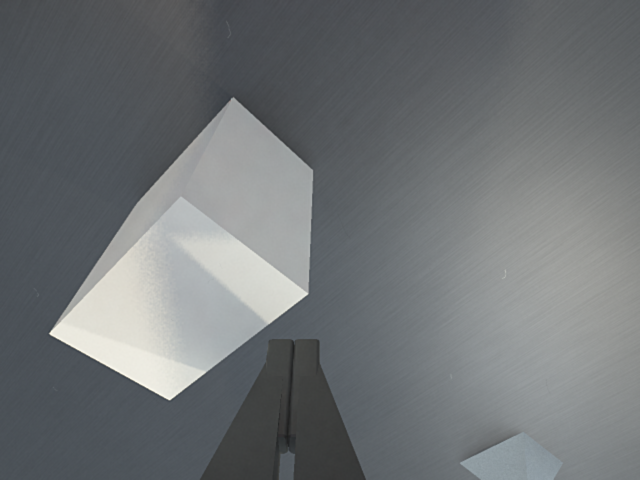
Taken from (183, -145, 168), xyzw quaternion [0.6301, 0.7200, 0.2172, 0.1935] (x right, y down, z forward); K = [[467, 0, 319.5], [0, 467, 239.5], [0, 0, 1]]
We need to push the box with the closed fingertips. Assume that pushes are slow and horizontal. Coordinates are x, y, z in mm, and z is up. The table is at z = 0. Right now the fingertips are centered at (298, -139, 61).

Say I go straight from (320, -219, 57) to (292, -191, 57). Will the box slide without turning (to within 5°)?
Yes.
